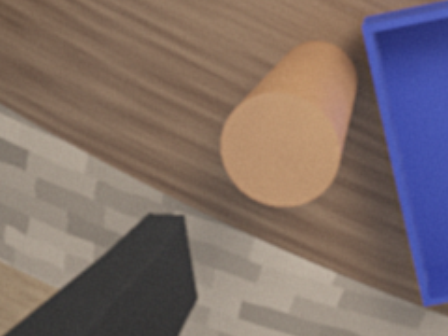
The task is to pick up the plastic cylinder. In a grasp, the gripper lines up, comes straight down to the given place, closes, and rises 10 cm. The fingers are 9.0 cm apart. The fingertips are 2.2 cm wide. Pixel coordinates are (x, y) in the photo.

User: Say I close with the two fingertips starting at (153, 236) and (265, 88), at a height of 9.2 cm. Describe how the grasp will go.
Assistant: A finger hits the plastic cylinder on the way in.
